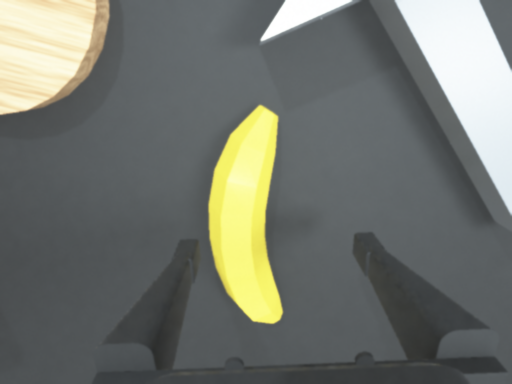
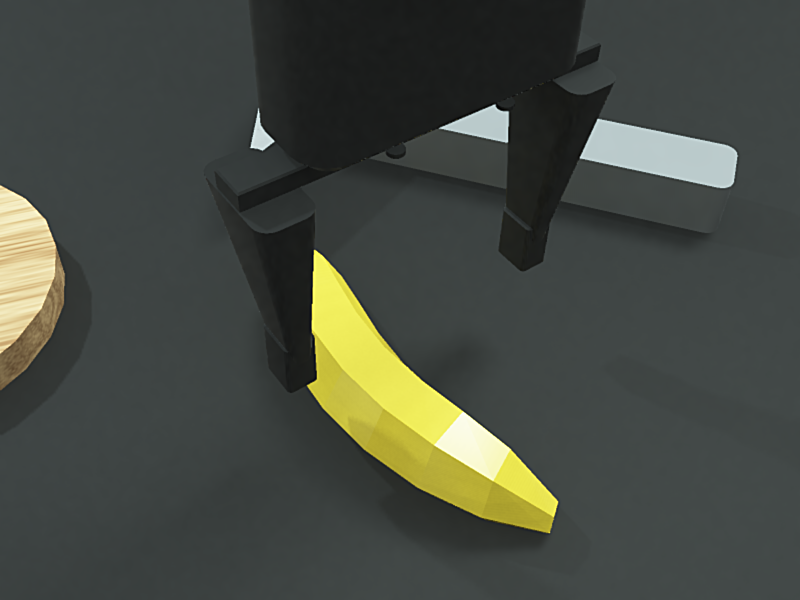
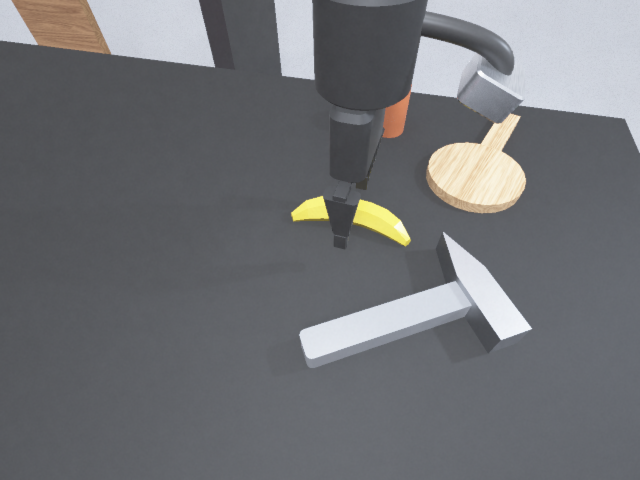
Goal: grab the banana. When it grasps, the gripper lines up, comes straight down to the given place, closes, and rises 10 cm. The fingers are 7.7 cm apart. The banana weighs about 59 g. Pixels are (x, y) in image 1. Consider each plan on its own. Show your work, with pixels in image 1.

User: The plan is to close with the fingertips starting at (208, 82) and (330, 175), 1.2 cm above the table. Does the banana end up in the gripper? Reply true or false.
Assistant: Way in: clear.
The fingers overlap it by 0.5 cm from their tips.
They meet a corner or a slope.
That's too steep for friction to hold.
Answer: false

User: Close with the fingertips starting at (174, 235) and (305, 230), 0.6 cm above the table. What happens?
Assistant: Way in: clear.
The fingers overlap it by 2.1 cm from their tips.
Width at the pads: 3.0 cm
Once gripped, the pads press on it head-on.
Weight: about 59 g
Center of mass: (245, 234), 0.5 cm horizontally from the middle of where it's gripped
The pads can hold that.
Answer: It's held firmly, and lifts cleanly.

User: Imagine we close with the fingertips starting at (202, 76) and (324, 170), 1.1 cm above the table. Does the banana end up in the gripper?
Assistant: Way in: clear.
The fingers overlap it by 0.6 cm from their tips.
They meet a corner or a slope.
That's too steep for friction to hold.
Answer: No
